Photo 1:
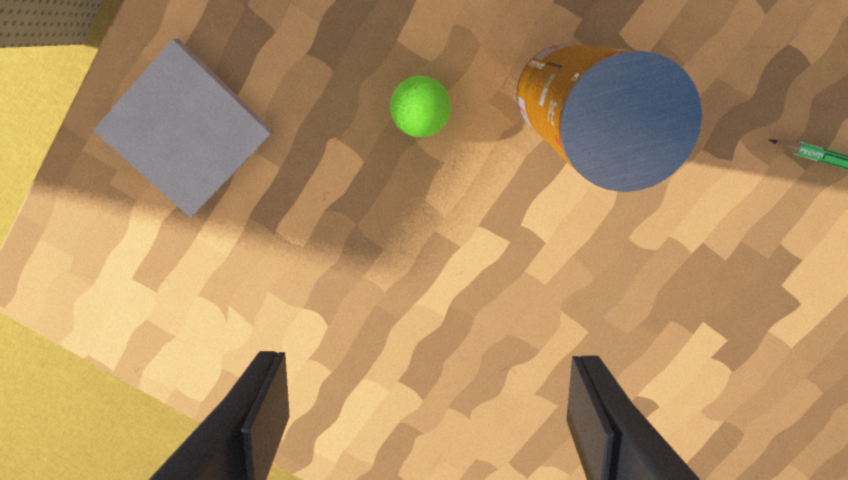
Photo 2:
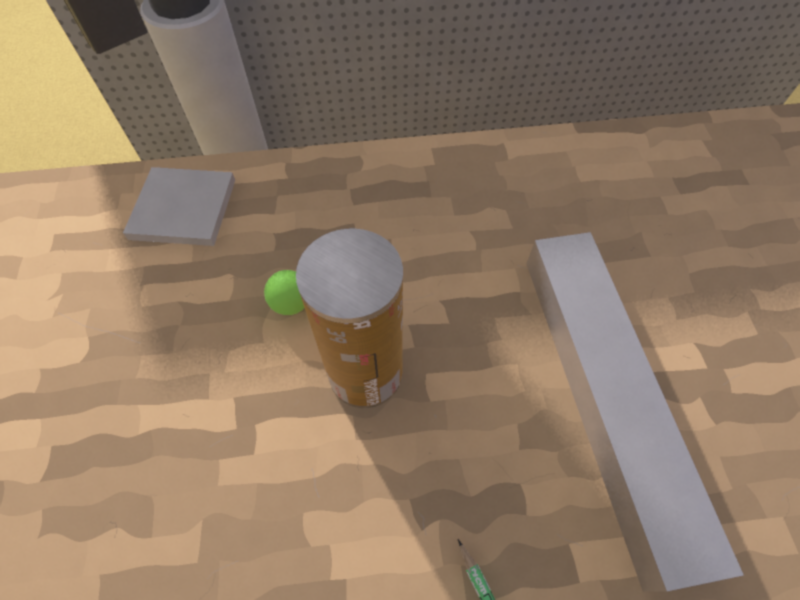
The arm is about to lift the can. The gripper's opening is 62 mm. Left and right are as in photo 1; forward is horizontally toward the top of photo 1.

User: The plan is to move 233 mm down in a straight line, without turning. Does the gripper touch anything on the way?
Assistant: No
